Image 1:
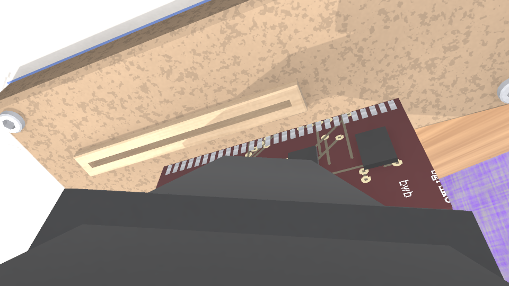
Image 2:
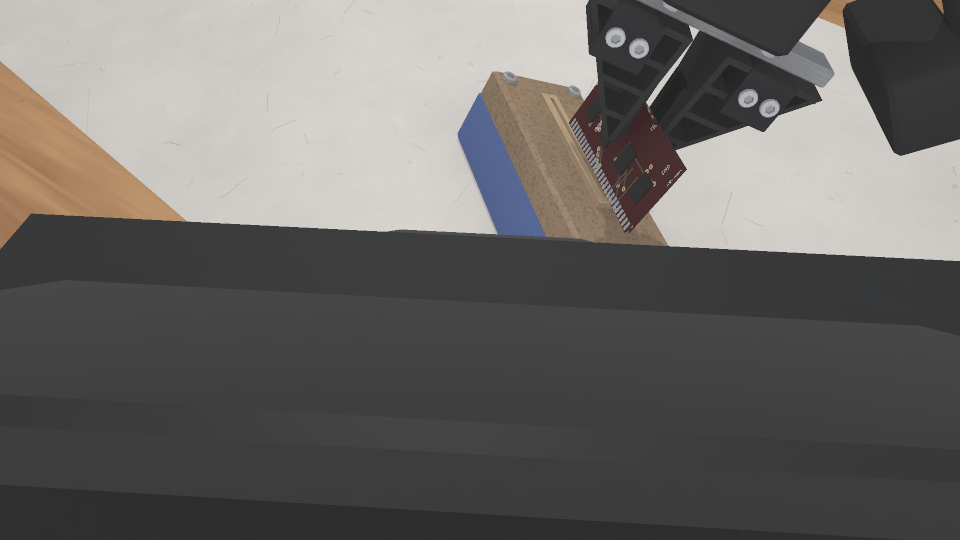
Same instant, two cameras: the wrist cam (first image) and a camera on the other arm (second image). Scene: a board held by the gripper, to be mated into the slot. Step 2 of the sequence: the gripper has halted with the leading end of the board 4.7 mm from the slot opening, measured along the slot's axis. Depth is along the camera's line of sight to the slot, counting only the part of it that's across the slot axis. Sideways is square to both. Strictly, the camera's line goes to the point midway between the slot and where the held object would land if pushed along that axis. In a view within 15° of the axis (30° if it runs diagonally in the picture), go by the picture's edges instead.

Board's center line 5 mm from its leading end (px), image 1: [272, 150]
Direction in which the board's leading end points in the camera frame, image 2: [-0.45, 0.61, 0.65]
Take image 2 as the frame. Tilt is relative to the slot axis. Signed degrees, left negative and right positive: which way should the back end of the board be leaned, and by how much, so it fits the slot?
-2°
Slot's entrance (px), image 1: [182, 136]
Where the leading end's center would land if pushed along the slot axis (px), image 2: [590, 184]
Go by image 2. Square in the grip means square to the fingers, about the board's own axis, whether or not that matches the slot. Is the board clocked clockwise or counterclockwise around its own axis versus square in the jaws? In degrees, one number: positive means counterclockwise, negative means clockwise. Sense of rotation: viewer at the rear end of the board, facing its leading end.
23
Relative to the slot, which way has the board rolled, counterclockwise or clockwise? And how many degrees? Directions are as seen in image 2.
1 degree clockwise
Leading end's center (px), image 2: [596, 175]
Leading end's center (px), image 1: [272, 137]
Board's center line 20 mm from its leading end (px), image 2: [628, 135]
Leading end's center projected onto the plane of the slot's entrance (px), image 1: [273, 125]
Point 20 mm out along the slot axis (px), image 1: [162, 194]
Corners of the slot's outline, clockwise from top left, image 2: [550, 98], [554, 99], [607, 196], [603, 196]
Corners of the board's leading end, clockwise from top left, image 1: [167, 165], [394, 98], [395, 104], [170, 169]
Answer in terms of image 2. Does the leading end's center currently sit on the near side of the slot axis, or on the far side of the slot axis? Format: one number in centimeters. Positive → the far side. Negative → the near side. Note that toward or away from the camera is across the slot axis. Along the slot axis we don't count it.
-1.95
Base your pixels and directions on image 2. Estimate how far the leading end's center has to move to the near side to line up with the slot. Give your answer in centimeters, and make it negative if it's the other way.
-1.95
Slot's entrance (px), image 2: [577, 145]
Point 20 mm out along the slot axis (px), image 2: [604, 105]
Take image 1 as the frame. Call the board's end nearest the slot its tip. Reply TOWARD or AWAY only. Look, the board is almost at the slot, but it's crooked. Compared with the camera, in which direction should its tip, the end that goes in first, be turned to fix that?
TOWARD
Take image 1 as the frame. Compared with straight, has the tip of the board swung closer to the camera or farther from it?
farther
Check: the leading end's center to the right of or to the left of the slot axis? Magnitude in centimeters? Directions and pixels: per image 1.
2.16 cm right
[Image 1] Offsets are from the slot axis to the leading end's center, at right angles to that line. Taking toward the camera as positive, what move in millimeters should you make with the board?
-8.9 mm
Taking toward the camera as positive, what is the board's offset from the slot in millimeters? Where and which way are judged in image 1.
8.9 mm
